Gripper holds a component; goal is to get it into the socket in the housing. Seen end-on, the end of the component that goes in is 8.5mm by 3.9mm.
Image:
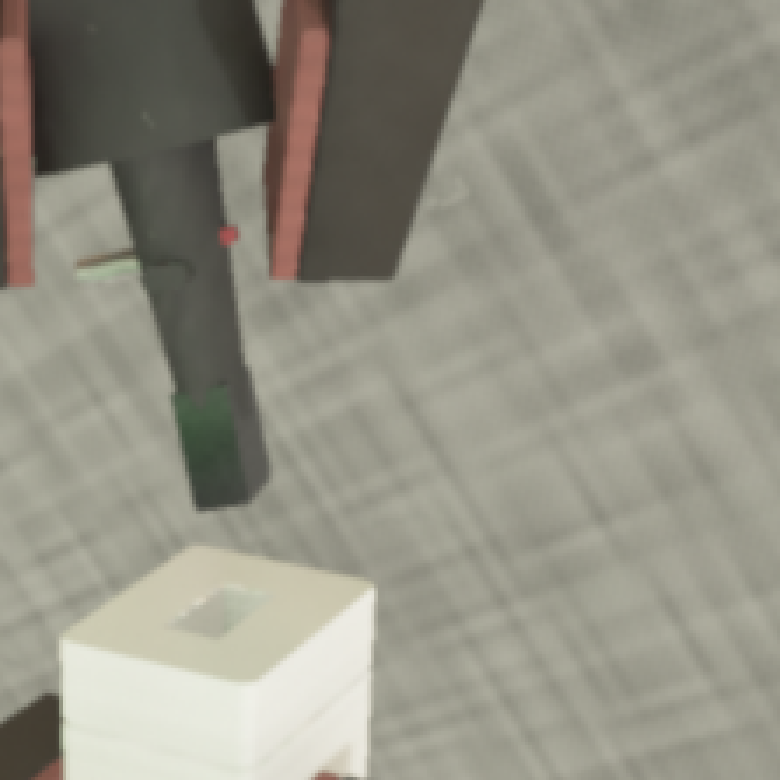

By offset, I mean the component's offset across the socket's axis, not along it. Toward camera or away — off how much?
1.9 mm toward the camera.

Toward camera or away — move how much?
1.9 mm away from the camera.

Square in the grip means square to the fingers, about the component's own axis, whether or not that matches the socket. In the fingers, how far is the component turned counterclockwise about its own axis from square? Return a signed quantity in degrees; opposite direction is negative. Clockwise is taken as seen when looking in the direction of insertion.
-16

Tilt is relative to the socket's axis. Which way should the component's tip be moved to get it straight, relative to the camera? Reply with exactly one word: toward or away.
away

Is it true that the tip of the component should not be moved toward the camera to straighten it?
Yes

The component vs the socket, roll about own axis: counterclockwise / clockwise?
Counterclockwise

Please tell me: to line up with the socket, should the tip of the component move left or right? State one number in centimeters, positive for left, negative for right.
0.09

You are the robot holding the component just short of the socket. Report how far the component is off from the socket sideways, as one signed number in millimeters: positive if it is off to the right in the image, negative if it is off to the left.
+0.9 mm

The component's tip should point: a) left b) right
a

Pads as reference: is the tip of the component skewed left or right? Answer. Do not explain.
Right
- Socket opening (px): (220, 610)
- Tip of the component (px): (235, 495)
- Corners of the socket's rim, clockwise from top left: (166, 626), (224, 583), (273, 594), (217, 638)
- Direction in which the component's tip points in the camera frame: [0.23, 0.95, 0.23]
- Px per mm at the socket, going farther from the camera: 5.6
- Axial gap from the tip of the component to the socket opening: 0.96 cm
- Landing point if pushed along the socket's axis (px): (233, 621)
